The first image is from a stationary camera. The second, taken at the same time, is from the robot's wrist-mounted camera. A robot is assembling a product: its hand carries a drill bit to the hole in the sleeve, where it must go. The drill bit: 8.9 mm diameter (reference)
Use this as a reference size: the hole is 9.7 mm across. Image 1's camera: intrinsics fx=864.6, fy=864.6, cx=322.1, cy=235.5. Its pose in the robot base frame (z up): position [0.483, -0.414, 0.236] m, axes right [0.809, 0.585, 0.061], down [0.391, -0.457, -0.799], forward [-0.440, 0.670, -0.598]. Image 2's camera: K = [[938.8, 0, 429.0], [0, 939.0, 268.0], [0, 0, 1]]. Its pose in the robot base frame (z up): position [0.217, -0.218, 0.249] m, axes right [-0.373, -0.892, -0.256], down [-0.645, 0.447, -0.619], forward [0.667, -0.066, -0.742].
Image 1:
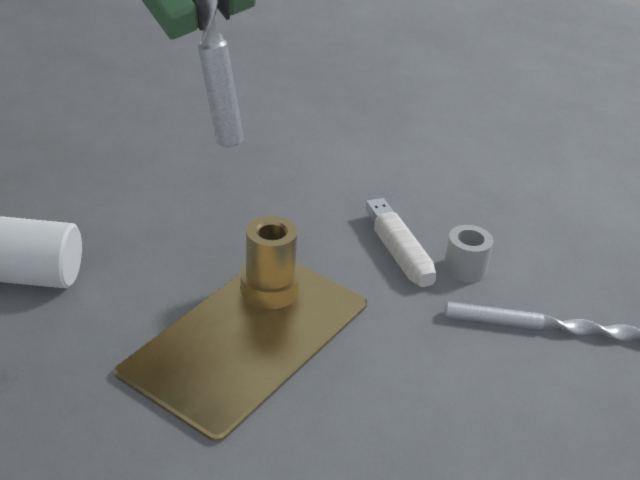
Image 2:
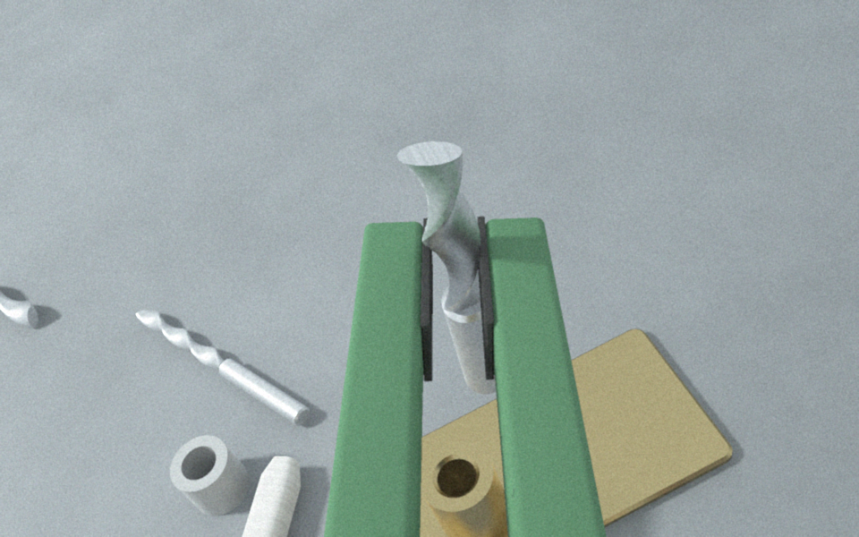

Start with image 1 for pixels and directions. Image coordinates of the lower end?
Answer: [230, 142]
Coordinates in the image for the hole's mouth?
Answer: [271, 230]
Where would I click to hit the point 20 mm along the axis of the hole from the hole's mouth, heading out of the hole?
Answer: [273, 183]
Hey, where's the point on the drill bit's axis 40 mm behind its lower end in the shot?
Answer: [208, 20]
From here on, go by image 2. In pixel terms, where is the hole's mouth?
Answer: [455, 475]
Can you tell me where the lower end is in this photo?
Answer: [486, 375]
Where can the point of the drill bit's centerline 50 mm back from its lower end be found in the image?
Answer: [453, 248]
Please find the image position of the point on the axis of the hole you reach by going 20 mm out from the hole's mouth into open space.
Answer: [434, 434]
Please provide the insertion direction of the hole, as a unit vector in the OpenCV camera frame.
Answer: [0.26, 0.62, 0.74]
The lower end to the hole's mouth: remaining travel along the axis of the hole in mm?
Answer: 40.5 mm
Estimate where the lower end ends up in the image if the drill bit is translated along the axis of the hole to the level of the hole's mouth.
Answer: [523, 468]
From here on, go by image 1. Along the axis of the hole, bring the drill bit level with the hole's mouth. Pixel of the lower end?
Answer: [230, 242]
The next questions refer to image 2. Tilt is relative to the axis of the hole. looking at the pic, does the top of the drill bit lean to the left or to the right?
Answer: right
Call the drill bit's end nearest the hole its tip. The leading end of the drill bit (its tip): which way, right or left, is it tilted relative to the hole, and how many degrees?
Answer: Left, 2°
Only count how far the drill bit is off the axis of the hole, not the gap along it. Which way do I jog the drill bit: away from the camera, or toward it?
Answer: away
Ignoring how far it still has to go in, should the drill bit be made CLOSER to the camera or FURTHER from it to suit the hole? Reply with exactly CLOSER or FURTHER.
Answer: FURTHER
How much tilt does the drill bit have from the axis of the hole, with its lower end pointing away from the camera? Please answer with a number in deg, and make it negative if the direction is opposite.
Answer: 11
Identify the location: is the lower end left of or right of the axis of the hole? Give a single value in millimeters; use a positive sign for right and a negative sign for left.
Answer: 15.2
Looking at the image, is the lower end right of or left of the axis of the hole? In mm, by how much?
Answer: Right, 15.2 mm
